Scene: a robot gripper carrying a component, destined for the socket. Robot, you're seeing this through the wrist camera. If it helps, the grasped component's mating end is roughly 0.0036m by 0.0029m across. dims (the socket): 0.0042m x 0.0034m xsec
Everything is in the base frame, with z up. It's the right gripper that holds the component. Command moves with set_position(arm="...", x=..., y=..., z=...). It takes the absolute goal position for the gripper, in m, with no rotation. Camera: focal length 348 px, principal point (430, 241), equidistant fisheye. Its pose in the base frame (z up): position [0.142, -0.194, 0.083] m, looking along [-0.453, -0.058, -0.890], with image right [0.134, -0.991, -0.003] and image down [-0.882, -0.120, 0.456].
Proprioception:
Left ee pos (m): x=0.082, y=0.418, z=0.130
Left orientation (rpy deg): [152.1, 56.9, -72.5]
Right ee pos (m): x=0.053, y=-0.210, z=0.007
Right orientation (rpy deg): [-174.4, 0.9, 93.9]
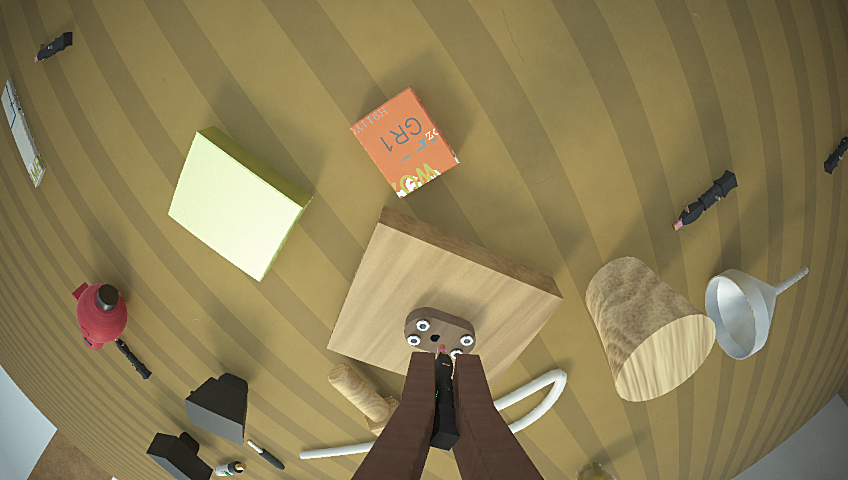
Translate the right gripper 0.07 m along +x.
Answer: set_position(arm="right", x=0.123, y=-0.210, z=0.007)
